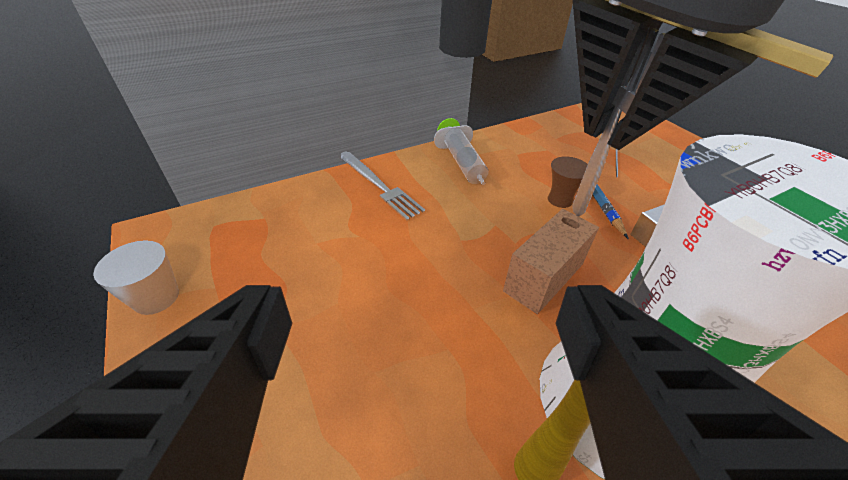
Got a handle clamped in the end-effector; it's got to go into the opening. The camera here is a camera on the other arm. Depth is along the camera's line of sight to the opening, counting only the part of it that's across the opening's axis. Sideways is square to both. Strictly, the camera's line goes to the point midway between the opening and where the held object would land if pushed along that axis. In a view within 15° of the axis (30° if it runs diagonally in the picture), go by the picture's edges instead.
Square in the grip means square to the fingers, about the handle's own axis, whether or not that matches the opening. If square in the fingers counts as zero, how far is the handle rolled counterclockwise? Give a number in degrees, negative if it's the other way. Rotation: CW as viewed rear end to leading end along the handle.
-26
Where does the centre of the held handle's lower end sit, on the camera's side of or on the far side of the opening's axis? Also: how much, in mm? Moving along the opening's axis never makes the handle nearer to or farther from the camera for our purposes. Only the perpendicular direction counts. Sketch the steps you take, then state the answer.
Leading end at (576, 213), opening at (570, 222)
Gap along the axis ≈ 6.1 mm
Pushed straight in, it lands at (574, 220)
Its miss has a component of 3.4 px away from the camera
Scale that way ≈ 0.95 px/mm
Offset = 3.4 / 0.95 = 3.6 mm
Answer: 3.6 mm to the far side
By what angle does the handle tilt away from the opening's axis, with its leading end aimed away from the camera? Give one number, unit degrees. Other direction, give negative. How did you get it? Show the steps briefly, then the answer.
Leading end at (576, 213)
50 mm back along its center line: (602, 148)
If it were straight, that would be at (602, 144)
The difference has a component of 3.0 px towards the camera
At about 0.89 px/mm, that's 3.0 / 0.89 = 3.4 mm
Its rear end leans asin(3.4 / 50) = 4° that way, so its leading end points away from the camera
Answer: 4
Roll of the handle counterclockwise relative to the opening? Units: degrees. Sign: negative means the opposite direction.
-26
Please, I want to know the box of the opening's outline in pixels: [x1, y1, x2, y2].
[561, 217, 579, 228]
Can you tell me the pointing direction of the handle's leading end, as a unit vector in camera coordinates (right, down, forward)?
[0.00, 0.67, 0.74]
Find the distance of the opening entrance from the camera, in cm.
27.5 cm
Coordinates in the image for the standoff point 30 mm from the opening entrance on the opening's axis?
(584, 185)
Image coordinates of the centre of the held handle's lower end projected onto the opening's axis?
(573, 215)
